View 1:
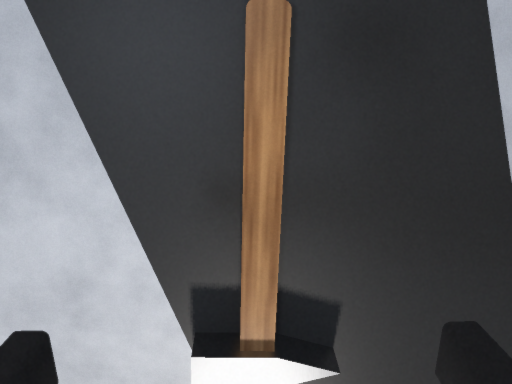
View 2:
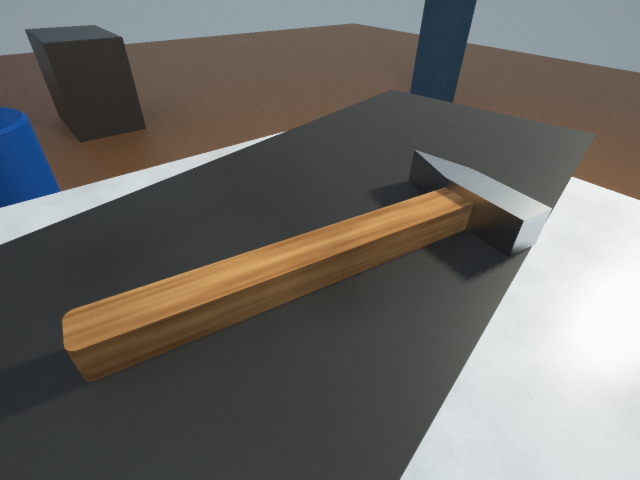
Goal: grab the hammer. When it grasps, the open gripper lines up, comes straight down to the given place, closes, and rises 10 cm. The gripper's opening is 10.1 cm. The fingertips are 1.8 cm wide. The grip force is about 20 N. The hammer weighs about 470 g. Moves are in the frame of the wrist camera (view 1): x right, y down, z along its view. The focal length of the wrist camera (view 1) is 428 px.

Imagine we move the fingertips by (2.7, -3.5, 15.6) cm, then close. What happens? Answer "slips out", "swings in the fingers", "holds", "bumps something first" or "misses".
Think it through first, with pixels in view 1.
Open fingertips: (214, 206) and (375, 203)
Their height above the table: 0.5 cm
Way in: clear.
The fingers overlap it by 1.4 cm from their tips.
Width at the pads: 2.6 cm
Once gripped, the pads press on it about 10° from head-on.
Weight: about 470 g
Center of mass: (252, 341), 9.8 cm horizontally from the middle of where it's gripped
That's more twist than the pads can resist.
Answer: swings in the fingers

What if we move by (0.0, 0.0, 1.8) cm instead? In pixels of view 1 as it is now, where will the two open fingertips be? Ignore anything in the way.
(82, 335) and (413, 328)

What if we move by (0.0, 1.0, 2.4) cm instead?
(89, 362) and (407, 355)

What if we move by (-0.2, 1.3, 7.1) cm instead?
(128, 324) and (364, 319)

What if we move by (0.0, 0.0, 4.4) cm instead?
(111, 311) and (387, 306)

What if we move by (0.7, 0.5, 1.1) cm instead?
(97, 362) and (447, 353)
